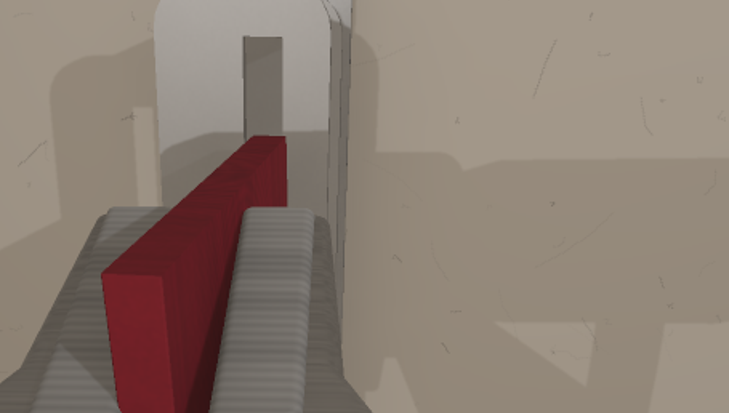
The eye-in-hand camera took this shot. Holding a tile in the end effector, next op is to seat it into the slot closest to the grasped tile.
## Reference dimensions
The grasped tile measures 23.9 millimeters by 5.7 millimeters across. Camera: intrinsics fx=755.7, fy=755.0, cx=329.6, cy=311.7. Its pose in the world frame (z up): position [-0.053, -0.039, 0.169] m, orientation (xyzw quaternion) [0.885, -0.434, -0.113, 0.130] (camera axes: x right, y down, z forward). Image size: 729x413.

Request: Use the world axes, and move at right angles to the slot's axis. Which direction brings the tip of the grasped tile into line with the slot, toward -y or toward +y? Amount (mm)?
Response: 11 mm +y
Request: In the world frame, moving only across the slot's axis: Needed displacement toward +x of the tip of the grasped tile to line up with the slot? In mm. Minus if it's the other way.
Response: +11
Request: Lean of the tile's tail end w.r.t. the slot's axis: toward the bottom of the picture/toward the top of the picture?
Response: Down
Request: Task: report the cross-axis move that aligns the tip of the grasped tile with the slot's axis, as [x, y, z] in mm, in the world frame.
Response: [10.7, 10.9, 0.0]
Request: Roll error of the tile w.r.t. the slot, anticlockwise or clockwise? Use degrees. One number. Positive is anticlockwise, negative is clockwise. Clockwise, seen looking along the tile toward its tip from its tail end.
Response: +1
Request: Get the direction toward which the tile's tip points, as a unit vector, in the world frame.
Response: [0.08, 0.03, -1.00]
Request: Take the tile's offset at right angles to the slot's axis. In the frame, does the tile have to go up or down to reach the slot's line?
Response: It has to go up in the frame.
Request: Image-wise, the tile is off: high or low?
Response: Low
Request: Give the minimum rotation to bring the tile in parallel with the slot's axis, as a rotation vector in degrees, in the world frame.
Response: [-1, 4, 0]
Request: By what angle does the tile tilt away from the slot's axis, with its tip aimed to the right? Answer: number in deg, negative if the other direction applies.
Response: +2
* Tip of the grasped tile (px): (272, 204)
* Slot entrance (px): (262, 112)
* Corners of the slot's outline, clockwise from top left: (242, 36), (282, 37), (282, 183), (244, 182)
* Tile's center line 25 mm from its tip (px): (240, 250)
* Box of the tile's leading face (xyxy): [253, 135, 289, 268]
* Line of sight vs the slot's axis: 11 deg
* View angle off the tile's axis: 19 deg
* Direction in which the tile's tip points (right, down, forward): [0.11, -0.40, 0.91]
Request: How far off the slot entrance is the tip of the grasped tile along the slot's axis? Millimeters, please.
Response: Can't tell exactly from nearly end-on: roughly 3 to 18 mm. A side view would help.
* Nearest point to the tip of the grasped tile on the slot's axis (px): (256, 115)
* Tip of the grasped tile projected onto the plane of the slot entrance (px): (277, 197)
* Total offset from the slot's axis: 15 mm
